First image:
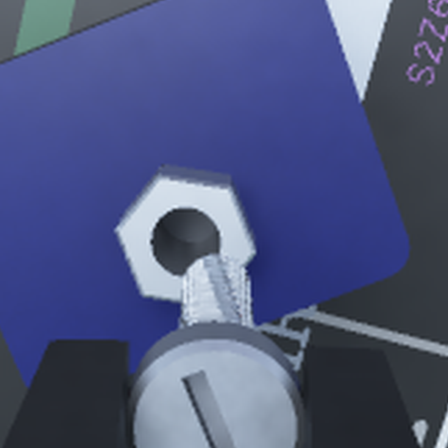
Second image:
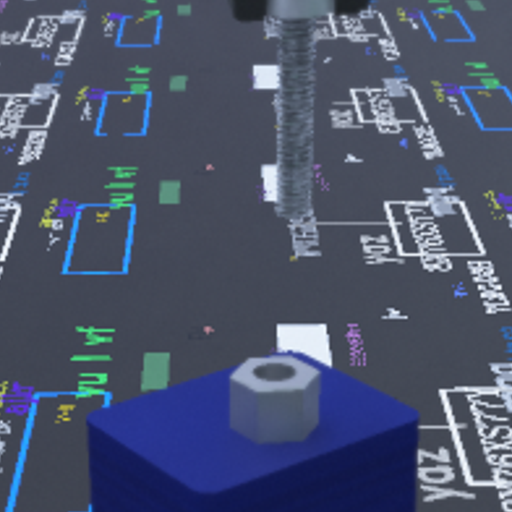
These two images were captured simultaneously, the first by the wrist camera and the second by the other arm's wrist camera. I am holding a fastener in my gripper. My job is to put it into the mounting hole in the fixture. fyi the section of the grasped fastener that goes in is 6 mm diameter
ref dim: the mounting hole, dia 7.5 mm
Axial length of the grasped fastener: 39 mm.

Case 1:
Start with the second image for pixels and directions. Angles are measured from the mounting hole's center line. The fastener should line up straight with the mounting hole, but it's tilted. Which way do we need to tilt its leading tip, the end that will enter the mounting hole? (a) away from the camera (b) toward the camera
b
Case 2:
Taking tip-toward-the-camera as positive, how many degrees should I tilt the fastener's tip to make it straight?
2 degrees
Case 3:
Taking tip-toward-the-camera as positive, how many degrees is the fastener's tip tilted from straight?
-2 degrees
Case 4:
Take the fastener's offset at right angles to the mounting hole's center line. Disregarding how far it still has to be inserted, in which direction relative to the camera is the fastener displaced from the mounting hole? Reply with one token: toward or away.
away
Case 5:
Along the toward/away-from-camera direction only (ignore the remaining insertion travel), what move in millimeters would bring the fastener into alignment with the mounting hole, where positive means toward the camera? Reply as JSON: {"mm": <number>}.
{"mm": 1.6}
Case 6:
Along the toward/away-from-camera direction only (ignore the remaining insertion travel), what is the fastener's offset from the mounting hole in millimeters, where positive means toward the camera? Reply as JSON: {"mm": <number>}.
{"mm": -1.6}
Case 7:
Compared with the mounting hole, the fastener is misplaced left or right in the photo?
Right
